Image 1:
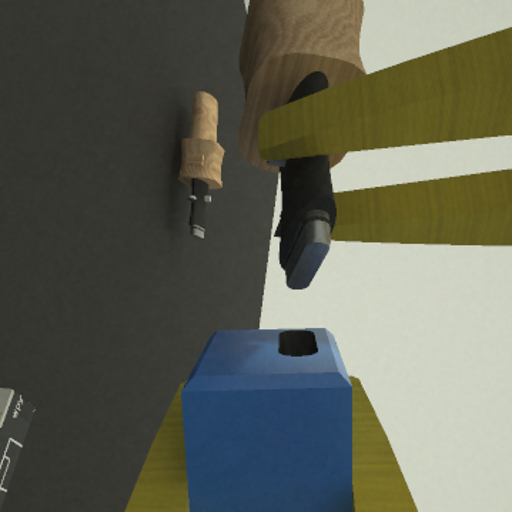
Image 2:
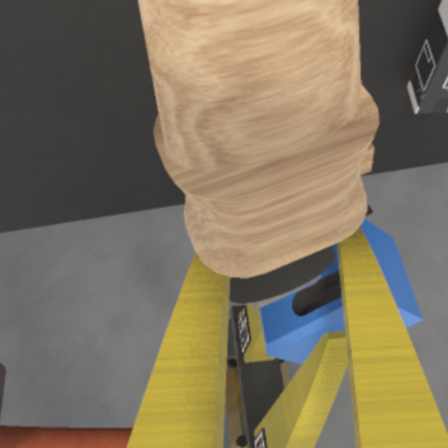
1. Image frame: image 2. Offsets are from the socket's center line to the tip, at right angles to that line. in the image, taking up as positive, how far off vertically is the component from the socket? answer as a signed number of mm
-3.3 mm
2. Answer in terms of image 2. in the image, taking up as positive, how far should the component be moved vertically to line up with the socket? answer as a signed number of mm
+3.3 mm
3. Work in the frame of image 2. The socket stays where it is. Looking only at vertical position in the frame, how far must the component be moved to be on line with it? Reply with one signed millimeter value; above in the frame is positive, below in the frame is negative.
+3.3 mm
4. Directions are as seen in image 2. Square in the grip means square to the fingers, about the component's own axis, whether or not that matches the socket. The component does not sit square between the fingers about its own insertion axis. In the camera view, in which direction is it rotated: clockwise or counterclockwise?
Counterclockwise
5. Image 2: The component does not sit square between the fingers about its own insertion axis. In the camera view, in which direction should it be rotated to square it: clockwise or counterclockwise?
Clockwise
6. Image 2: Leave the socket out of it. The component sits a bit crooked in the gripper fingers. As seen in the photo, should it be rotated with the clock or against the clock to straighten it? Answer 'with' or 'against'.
with
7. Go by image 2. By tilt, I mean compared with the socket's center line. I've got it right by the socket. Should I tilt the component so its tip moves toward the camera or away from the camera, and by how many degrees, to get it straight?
Tip toward the camera, 28°
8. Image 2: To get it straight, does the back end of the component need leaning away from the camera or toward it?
Away from the camera
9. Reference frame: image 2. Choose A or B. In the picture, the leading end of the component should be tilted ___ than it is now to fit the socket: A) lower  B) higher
B
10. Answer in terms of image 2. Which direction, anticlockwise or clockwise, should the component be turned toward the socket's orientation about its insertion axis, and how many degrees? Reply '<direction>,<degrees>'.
clockwise,14
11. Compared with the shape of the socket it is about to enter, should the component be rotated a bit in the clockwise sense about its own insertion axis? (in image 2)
Yes
